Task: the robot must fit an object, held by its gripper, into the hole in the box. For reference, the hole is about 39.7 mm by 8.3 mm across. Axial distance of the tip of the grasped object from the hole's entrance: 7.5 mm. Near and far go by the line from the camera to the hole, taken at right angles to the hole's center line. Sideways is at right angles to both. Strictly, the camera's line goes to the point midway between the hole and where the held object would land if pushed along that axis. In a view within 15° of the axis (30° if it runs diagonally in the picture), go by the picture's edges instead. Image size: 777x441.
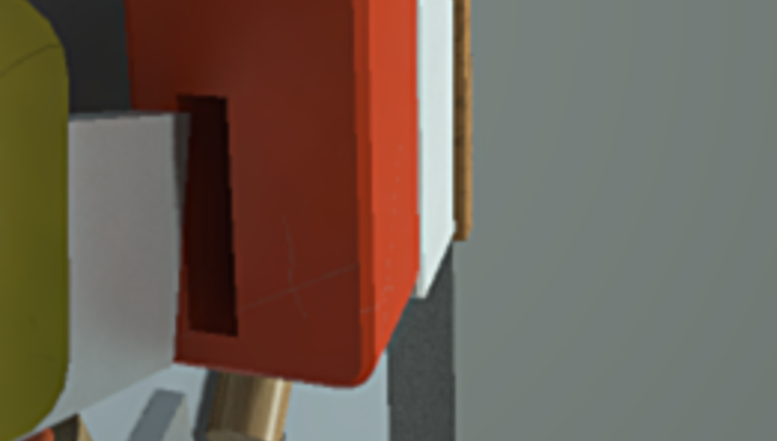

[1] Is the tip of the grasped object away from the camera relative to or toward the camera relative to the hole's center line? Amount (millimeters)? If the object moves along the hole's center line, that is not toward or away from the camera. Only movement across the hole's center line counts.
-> Away, 3.6 mm

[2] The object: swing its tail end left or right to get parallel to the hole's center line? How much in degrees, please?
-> Right, 12°

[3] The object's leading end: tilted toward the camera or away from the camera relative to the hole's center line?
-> Away

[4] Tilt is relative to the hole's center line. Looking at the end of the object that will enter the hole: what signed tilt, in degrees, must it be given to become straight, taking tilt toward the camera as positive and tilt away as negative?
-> 11°

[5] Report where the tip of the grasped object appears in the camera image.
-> [162, 236]

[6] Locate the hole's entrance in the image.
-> [207, 217]

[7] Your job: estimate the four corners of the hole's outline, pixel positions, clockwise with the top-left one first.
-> [175, 93], [227, 96], [238, 337], [188, 330]

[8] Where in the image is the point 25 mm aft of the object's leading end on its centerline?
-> [88, 256]

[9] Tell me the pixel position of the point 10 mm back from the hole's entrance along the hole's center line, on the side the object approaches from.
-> [185, 242]

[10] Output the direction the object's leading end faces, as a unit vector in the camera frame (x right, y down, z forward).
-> [0.44, 0.05, 0.90]

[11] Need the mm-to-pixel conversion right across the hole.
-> 6.5

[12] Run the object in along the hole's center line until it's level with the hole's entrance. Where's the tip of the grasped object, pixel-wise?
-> [179, 217]
